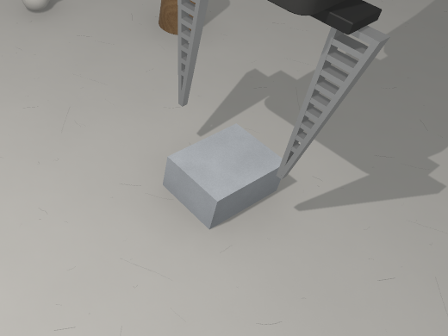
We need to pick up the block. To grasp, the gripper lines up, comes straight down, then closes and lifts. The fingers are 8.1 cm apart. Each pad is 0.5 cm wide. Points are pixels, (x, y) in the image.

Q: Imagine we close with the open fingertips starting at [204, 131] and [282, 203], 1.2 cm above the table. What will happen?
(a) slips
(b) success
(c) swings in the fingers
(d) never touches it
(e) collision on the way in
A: b
